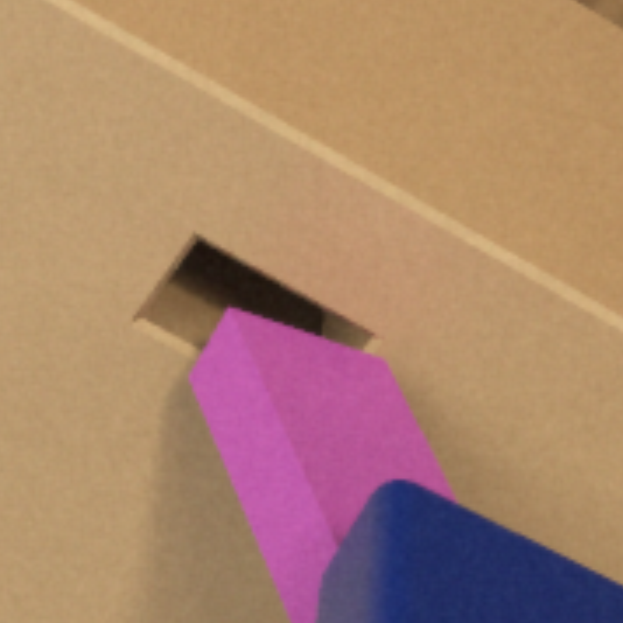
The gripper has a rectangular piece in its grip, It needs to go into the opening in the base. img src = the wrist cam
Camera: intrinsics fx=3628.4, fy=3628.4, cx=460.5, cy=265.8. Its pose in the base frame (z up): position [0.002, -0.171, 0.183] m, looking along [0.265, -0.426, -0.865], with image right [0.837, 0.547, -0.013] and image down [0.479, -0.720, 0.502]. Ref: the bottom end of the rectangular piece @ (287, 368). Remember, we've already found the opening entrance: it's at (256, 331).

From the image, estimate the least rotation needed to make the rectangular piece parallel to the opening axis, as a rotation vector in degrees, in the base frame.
[8, -16, 0]
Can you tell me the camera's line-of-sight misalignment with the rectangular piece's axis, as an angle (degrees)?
36
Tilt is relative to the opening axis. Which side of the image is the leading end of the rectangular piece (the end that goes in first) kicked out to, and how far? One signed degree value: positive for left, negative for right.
18°
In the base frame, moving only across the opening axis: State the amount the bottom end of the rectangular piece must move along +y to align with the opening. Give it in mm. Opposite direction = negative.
0.0
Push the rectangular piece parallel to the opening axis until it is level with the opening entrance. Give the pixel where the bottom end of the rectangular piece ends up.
(289, 350)
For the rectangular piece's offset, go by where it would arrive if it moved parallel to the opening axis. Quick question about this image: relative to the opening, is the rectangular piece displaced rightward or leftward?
It's displaced rightward.
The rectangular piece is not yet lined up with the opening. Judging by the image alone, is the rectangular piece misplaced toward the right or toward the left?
Toward the right
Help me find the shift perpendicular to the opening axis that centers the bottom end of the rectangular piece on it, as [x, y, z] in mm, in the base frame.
[-1.9, 0.0, 0.0]
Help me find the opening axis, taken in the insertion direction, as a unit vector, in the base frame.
[0.00, 0.00, -1.00]
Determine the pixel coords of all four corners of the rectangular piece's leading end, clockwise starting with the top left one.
(229, 306), (385, 359), (343, 427), (188, 377)
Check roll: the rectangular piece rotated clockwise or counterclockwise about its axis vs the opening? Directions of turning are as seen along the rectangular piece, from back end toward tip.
counterclockwise
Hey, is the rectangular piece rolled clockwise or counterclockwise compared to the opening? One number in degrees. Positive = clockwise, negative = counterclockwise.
-3
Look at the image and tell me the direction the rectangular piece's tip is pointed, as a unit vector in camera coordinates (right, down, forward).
[-0.29, -0.51, 0.81]
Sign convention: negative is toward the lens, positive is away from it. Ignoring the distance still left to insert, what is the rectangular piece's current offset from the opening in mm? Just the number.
0.8
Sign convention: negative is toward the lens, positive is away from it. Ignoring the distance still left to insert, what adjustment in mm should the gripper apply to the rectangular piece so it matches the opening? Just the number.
-0.8
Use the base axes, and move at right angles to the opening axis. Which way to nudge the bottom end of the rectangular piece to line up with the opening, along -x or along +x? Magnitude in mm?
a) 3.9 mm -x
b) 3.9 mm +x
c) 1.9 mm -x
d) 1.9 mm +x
c
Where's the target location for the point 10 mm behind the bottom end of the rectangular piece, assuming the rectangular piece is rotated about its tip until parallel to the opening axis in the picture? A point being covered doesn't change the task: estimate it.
(275, 483)
